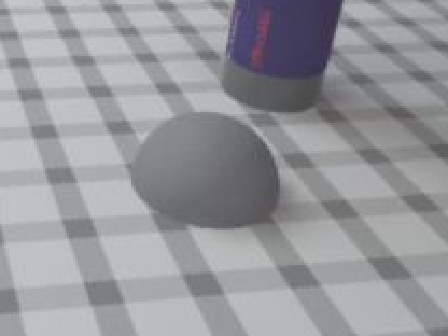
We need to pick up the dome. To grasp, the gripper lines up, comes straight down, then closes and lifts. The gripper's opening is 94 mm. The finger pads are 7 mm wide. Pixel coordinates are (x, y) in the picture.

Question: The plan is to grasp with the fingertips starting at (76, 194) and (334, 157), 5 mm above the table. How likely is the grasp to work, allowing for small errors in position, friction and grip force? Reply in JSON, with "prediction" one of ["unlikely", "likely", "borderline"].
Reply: {"prediction": "likely"}
